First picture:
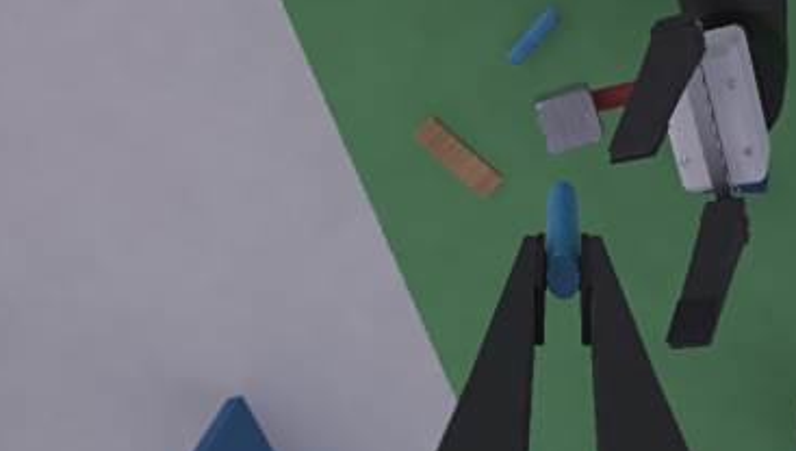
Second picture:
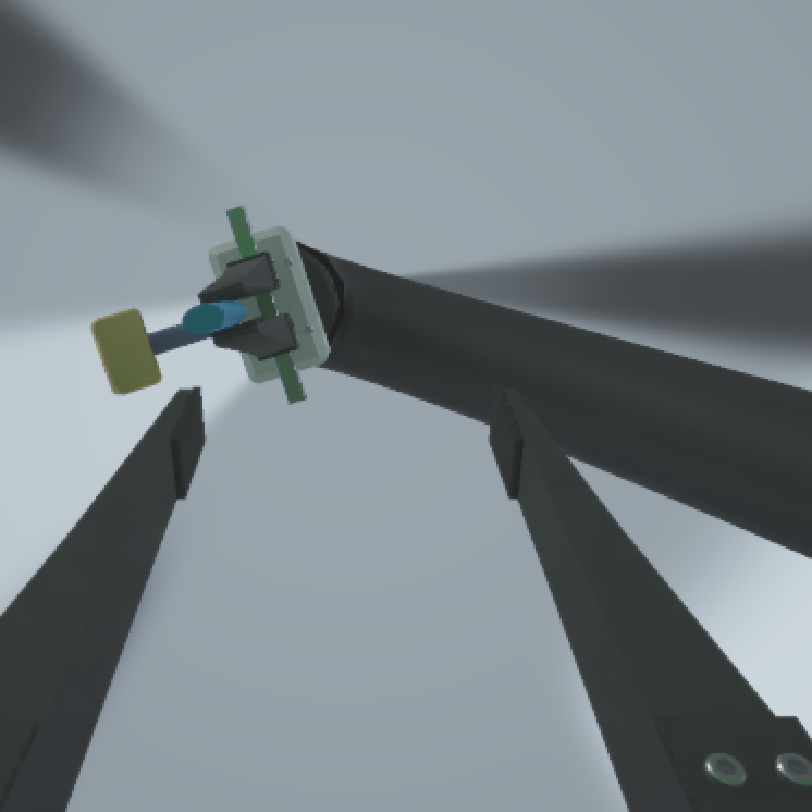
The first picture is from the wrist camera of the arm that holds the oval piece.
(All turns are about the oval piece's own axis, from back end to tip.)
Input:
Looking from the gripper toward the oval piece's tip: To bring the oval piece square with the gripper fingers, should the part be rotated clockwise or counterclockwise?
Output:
Clockwise
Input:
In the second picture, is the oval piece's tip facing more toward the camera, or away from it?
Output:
Toward
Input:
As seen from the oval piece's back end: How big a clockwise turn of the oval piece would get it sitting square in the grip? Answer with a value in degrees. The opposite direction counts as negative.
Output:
5
